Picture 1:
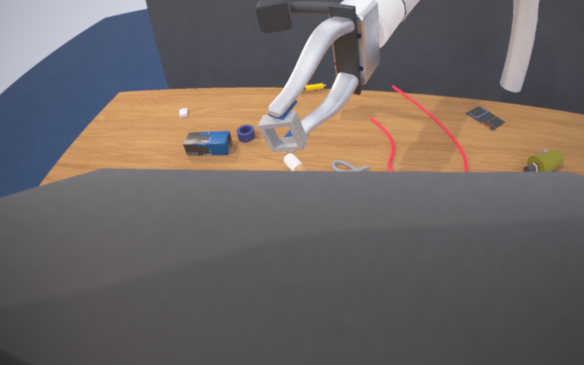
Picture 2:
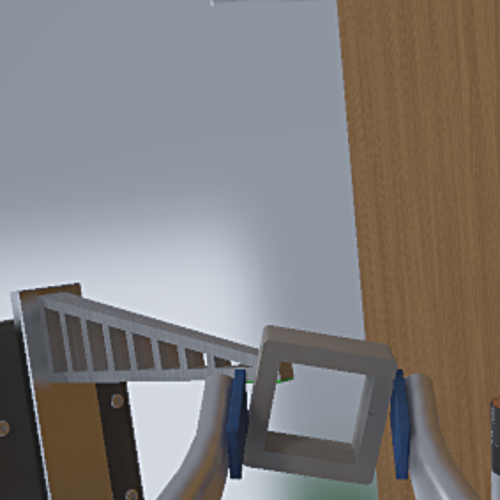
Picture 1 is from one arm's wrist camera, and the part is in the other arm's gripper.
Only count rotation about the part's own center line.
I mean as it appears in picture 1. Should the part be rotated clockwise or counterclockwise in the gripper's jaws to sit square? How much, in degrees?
11° clockwise
